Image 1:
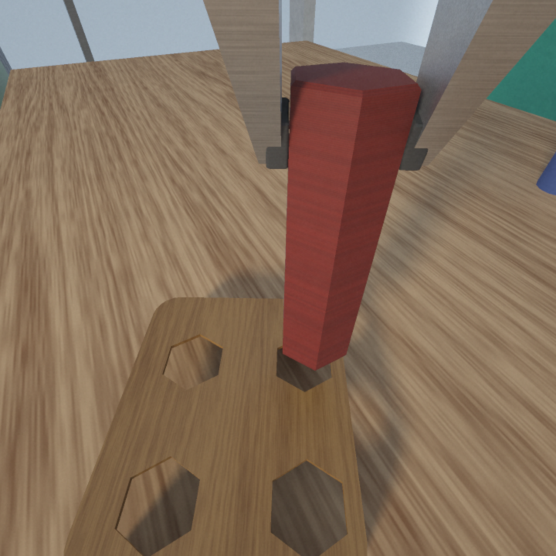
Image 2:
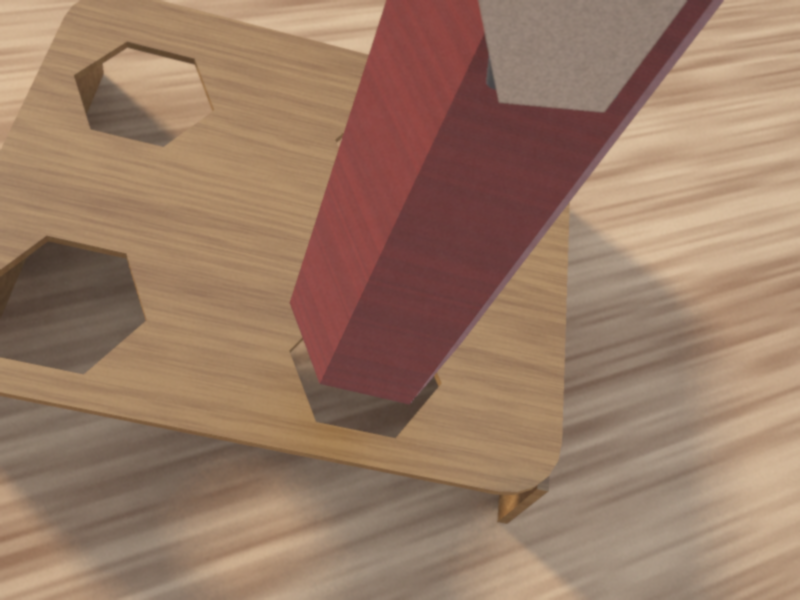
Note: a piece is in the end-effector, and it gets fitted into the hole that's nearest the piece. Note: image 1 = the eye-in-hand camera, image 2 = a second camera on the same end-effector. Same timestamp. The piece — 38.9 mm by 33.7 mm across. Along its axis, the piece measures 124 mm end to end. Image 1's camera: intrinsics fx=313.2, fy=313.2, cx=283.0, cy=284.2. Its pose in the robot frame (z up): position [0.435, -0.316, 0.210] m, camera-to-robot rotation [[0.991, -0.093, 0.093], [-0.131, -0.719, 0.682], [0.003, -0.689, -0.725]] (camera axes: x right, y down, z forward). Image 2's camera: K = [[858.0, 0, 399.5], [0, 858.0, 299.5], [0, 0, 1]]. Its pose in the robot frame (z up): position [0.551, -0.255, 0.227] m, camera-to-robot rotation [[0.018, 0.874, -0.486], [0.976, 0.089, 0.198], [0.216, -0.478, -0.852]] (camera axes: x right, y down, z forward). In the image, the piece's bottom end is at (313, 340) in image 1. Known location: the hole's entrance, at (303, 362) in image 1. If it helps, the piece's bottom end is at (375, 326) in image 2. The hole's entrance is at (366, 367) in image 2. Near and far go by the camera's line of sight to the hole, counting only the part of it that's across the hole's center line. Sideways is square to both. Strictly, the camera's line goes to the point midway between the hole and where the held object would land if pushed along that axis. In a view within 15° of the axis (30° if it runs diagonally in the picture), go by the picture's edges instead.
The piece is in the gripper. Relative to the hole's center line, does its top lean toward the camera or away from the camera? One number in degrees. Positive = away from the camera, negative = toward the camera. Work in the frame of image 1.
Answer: 2.5
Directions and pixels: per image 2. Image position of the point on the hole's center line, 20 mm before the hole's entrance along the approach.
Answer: (382, 331)
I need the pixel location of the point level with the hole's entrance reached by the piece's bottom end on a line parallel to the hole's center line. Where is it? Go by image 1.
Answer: (309, 366)
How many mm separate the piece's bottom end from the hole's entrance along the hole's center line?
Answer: 28.3 mm
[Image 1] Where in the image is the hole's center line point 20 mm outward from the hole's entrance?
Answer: (305, 344)
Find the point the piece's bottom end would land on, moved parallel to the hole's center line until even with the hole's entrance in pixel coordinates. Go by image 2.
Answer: (353, 377)
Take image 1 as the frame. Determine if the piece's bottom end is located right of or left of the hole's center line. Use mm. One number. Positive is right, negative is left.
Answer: 4.0
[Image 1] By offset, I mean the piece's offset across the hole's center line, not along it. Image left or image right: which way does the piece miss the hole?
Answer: Image right
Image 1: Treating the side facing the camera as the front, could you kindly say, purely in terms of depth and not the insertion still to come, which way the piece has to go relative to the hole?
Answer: Toward the back
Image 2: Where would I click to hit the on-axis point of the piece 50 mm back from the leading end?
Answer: (442, 200)
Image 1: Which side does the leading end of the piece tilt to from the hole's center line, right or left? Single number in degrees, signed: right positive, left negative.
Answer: -0.6
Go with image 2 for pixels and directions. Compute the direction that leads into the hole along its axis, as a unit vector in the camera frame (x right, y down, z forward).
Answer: [-0.22, 0.48, 0.85]
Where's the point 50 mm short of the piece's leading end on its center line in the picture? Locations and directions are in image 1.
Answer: (322, 273)
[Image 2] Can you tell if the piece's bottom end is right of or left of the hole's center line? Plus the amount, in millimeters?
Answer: Left, 1.9 mm
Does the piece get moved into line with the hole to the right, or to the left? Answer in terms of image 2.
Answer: right
